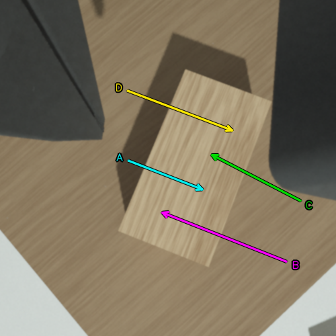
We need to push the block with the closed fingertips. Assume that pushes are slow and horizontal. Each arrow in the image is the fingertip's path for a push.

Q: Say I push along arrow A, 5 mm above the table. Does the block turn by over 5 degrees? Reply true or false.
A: true
